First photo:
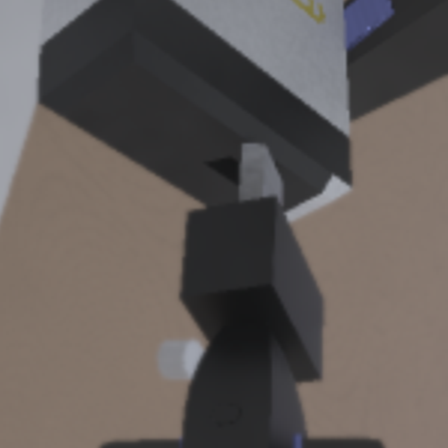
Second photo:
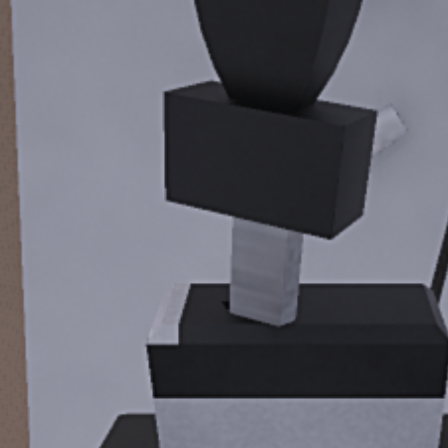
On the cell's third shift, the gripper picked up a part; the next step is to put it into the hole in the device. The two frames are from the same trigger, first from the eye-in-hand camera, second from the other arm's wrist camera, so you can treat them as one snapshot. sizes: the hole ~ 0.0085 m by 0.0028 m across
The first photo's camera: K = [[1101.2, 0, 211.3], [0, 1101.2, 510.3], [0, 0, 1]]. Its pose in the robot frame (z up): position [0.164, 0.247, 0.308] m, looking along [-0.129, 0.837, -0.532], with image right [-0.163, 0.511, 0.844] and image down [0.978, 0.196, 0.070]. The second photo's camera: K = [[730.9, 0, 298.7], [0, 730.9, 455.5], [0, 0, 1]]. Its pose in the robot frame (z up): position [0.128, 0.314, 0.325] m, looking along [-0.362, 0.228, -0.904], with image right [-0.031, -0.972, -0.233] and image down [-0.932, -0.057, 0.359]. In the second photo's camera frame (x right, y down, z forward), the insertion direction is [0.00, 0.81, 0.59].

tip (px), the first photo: (264, 164)
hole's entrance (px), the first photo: (241, 175)
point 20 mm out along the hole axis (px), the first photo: (242, 347)
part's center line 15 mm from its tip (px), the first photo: (257, 288)
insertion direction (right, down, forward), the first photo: [0.00, -0.95, 0.33]
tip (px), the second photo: (258, 315)
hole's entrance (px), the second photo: (258, 306)
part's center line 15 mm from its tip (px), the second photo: (267, 170)
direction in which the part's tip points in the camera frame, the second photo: [-0.09, 0.81, 0.58]
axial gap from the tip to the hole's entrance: 0.000 m
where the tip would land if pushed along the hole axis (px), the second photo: (258, 320)
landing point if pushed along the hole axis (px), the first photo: (264, 160)
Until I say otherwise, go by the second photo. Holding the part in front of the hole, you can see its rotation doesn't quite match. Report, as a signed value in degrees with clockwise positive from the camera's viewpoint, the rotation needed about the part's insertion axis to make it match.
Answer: -24 degrees
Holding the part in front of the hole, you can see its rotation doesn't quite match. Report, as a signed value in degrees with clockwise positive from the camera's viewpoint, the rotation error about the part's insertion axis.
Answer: +24 degrees
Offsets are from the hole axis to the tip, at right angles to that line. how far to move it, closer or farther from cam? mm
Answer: farther, 3 mm
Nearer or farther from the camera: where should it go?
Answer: farther
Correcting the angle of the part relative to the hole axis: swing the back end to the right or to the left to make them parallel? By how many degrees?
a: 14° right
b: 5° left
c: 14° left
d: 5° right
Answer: b
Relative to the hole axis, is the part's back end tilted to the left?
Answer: no
